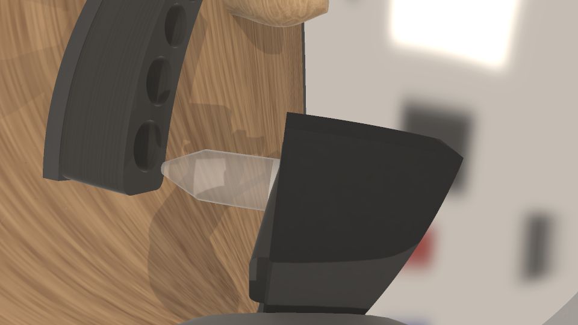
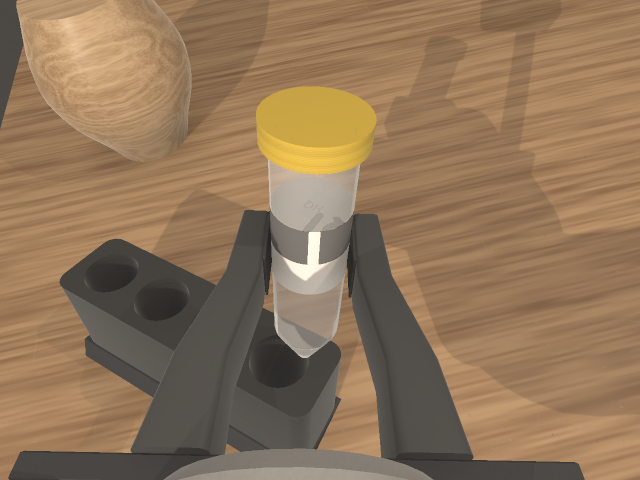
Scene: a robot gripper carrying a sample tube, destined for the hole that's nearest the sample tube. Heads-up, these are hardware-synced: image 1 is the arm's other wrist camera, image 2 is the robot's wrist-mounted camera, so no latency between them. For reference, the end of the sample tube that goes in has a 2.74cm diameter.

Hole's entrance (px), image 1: [148, 146]
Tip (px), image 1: [163, 168]
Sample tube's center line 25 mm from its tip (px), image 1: [203, 174]
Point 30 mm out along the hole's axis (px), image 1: [196, 152]
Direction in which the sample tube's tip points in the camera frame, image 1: [-0.99, -0.14, -0.04]
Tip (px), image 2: [304, 351]
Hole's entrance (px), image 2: [279, 359]
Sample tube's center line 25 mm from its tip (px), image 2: [306, 321]
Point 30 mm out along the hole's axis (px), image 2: [277, 324]
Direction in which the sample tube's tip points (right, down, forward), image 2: [-0.05, 0.71, 0.71]
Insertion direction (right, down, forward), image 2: [-0.04, 0.71, 0.70]
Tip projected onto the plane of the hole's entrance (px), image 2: [304, 361]
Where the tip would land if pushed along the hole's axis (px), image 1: [151, 166]
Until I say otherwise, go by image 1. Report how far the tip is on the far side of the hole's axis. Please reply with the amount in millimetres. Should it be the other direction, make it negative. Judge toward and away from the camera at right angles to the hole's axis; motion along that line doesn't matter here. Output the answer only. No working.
6.2
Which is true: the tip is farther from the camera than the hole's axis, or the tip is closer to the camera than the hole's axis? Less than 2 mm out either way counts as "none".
Farther
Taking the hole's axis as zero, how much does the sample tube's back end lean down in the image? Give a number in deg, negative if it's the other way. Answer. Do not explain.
1
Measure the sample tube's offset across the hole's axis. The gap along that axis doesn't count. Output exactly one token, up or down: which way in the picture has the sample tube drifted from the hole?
down
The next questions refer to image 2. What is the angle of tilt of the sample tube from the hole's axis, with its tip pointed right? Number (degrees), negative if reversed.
-1
